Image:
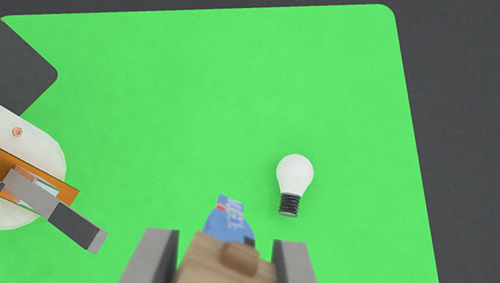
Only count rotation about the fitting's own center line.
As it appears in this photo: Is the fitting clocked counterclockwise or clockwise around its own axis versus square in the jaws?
clockwise
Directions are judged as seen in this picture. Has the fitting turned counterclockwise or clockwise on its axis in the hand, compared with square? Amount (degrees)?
clockwise, 20 deg
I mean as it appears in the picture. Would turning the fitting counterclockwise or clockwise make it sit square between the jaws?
counterclockwise
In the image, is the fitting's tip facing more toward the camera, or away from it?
away
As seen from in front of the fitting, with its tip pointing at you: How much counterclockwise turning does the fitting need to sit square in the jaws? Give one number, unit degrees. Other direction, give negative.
-20
